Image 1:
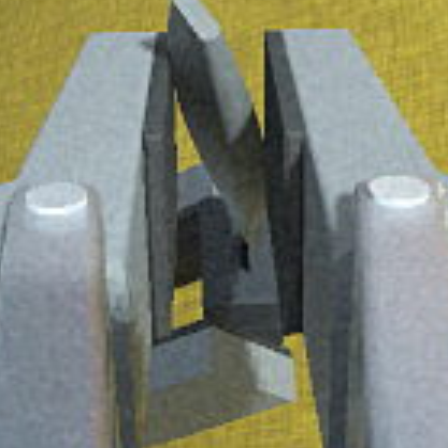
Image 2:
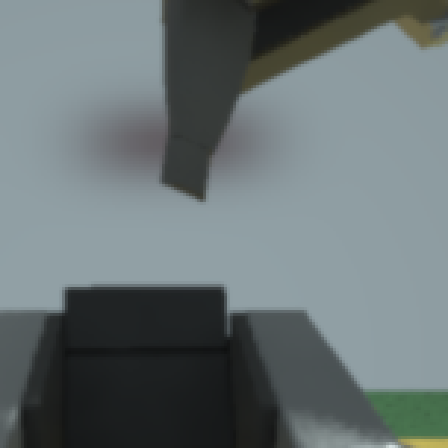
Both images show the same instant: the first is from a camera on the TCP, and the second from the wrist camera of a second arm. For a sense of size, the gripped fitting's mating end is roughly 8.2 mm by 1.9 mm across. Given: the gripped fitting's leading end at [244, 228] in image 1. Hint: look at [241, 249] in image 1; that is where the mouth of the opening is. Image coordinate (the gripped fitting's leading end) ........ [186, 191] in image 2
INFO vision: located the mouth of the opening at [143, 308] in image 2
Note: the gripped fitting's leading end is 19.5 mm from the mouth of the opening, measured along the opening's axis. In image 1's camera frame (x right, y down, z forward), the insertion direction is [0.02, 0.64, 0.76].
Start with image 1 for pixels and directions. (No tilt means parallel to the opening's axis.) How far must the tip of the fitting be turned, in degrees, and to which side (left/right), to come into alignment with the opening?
4 degrees, left

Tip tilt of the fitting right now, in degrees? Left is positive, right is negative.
-4°

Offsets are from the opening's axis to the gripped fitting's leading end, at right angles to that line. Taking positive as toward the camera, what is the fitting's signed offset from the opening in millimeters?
+7 mm

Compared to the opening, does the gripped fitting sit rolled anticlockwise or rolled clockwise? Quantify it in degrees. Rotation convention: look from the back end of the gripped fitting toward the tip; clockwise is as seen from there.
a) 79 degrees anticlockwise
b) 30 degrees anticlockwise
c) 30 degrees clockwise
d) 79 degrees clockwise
b

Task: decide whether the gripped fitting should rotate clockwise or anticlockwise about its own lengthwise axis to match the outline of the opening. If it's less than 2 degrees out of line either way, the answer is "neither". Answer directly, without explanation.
clockwise

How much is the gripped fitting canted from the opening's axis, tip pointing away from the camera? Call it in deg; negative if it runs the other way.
10

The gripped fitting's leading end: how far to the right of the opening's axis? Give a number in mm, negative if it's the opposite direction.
0

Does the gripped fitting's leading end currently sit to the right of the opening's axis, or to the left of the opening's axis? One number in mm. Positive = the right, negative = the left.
0
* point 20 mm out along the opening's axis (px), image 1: [240, 189]
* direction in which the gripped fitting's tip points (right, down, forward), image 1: [0.09, 0.51, 0.86]
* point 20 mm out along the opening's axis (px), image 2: [139, 187]
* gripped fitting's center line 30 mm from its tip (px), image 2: [208, 34]
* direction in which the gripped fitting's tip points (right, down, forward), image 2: [-0.14, 0.94, -0.31]
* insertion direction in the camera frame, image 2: [0.03, 0.92, -0.38]
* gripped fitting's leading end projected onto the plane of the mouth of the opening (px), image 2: [192, 309]
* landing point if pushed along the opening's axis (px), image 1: [244, 283]

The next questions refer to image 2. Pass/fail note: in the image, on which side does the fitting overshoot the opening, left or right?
Right
